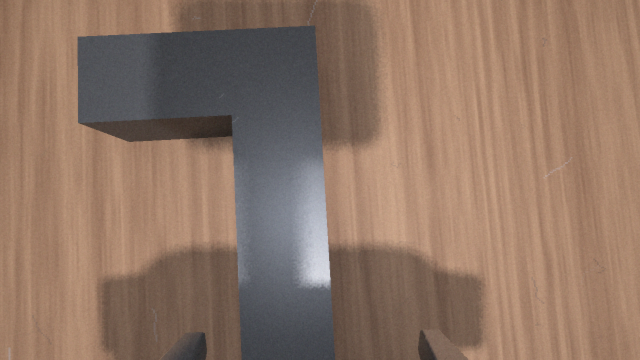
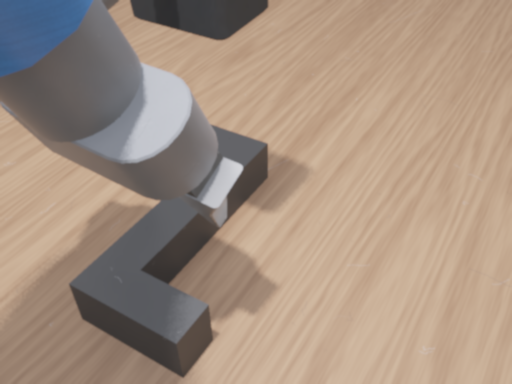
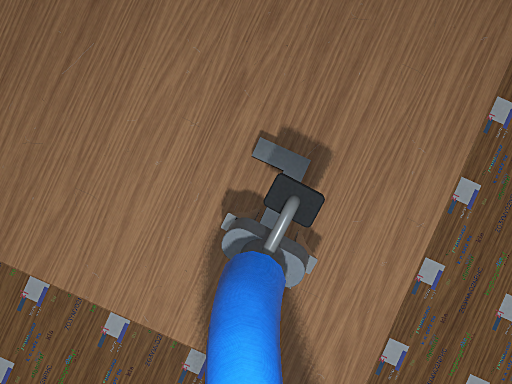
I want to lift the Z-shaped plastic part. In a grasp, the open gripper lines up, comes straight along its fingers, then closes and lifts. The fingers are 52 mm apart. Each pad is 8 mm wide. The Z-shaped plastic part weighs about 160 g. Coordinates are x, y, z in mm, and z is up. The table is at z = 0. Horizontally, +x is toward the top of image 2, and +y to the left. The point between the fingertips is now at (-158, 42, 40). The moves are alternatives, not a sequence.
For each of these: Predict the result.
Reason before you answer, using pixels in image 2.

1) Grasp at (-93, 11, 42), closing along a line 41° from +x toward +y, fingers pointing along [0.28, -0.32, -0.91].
Open fingertips: (213, 115) and (264, 149)
Their height above the table: 42 mm
Way in: clear.
Between the pads: nothing. They close 12 mm short of it.
Answer: The fingers miss it, and close on air.

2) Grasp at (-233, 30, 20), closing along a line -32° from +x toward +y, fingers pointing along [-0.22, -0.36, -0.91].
Open fingertips: (157, 380) and (223, 300)
Their height above the table: 20 mm
Way in: clear.
The fingers overlap it by 12 mm from their tips.
Width at the pads: 24 mm
Once gripped, the pads press on it head-on.
Weight: about 160 g
Center of mass: (184, 221)
The pads can hold that.
Answer: It's held firmly, and lifts cleanly.

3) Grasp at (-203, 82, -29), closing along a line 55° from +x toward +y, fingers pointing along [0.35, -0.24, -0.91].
Open fingertips: (85, 323) and (149, 367)
Their height above the table: -29 mm
Way in: a finger hits the table at (122, 363).
Answer: A finger hits the table on the way in.

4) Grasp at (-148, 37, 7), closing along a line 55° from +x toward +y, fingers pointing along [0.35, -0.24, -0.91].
Open fingertips: (163, 214) and (229, 247)
Their height above the table: 7 mm
Way in: clear.
The fingers overlap it by 26 mm from their tips.
Width at the pads: 25 mm
Once gripped, the pads press on it head-on.
Weight: about 160 g
Center of mass: (184, 221)
The pads can hold that.
Answer: It's held firmly, and lifts cleanly.

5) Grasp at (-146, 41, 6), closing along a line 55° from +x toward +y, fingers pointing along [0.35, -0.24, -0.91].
Open fingertips: (158, 214) and (223, 246)
Their height above the table: 6 mm
Way in: clear.
The fingers overlap it by 27 mm from their tips.
Width at the pads: 25 mm
Once gripped, the pads press on it head-on.
Weight: about 160 g
Center of mass: (184, 221)
The pads can hold that.
Answer: It's held firmly, and lifts cleanly.
